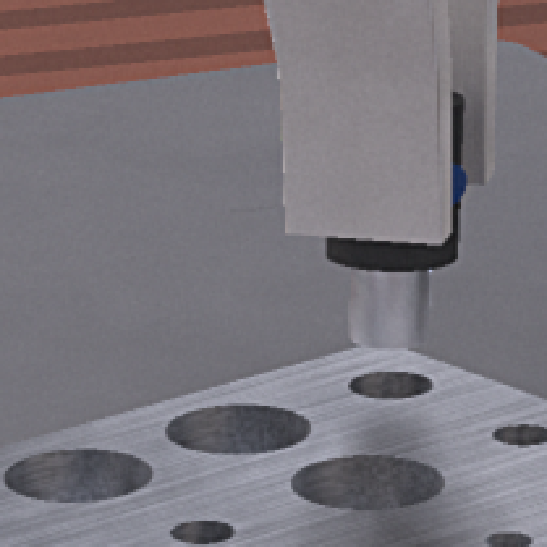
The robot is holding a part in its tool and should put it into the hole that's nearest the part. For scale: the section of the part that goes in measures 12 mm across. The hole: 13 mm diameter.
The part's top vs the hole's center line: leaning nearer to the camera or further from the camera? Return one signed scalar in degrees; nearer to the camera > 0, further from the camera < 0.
-3
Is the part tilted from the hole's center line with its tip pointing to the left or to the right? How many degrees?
2° left
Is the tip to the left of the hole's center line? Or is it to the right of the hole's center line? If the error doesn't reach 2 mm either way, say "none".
none
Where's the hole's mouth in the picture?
(390, 385)
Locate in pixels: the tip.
(388, 339)
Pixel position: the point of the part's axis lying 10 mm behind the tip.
(390, 276)
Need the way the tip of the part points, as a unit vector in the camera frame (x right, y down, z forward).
[0.03, 0.95, 0.30]
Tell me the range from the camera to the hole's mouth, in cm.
57.9 cm
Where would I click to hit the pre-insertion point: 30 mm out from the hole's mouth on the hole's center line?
(389, 198)
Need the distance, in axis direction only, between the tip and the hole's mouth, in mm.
8
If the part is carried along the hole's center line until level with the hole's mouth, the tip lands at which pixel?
(388, 388)
